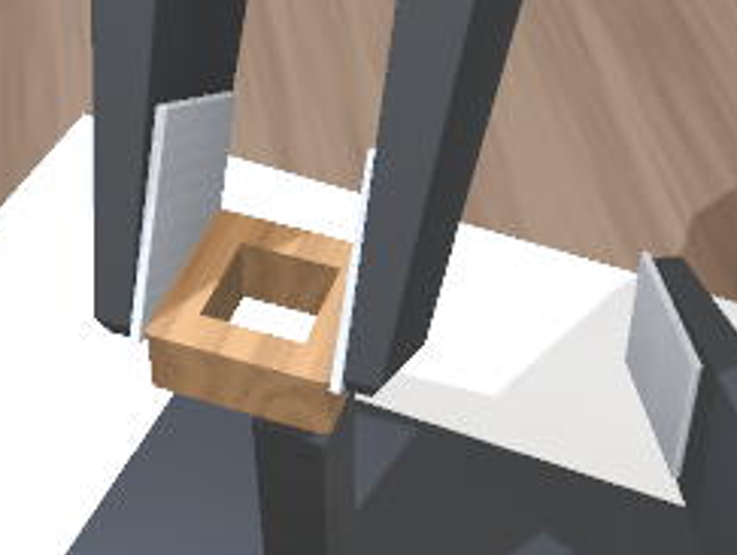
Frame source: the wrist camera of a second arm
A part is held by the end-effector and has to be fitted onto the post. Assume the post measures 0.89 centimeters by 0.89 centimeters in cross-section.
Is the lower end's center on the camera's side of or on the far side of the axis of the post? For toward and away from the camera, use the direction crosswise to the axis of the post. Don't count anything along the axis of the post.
Camera's side

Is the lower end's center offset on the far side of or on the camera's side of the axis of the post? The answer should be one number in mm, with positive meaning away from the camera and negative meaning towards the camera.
-4.3

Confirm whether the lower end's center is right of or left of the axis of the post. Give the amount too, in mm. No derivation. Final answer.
Left, 3.0 mm

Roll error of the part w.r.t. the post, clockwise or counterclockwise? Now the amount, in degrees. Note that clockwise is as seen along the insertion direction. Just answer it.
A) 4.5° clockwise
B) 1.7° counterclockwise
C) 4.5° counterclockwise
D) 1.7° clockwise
C

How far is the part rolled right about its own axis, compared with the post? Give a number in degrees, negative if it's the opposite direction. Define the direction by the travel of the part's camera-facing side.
+4.5

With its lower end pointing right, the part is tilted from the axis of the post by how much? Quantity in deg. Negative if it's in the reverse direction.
-1.8

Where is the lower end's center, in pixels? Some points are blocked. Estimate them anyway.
(273, 345)

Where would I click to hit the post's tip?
(303, 406)

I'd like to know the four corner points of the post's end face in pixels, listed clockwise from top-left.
(285, 367), (354, 390), (323, 446), (251, 422)

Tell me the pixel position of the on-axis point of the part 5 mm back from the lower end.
(272, 311)

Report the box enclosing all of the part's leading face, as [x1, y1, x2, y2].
[148, 261, 389, 438]

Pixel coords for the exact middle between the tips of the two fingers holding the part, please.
(264, 346)

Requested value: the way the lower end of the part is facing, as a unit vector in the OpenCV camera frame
[-0.05, 0.68, 0.74]

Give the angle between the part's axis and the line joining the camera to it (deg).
42.3°

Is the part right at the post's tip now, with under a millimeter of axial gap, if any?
No

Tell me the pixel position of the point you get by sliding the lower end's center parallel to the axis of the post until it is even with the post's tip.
(279, 437)
